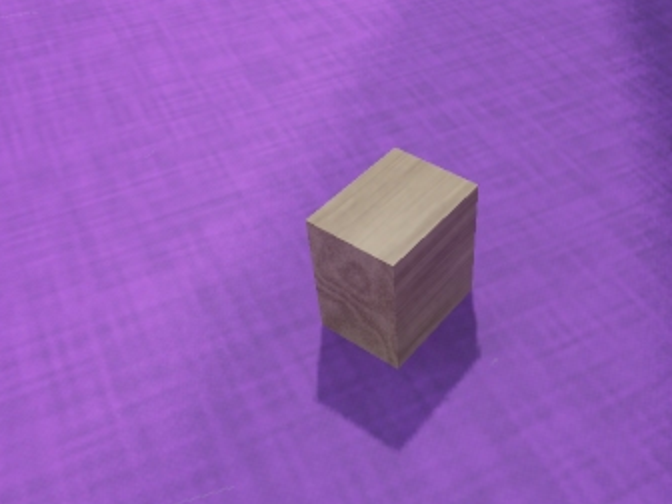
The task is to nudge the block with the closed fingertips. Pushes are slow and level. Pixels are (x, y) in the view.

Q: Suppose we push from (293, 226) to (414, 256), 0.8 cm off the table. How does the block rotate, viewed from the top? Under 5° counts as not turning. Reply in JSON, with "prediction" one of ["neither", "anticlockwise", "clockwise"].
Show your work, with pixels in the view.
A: In the view, it goes mostly right.
The center of mass is at (396, 258). Projected to the push's height, it's at (397, 286).
The push's line passes above the center of mass.
Pushing right, above the center of mass, turns it clockwise.
Answer: {"prediction": "clockwise"}
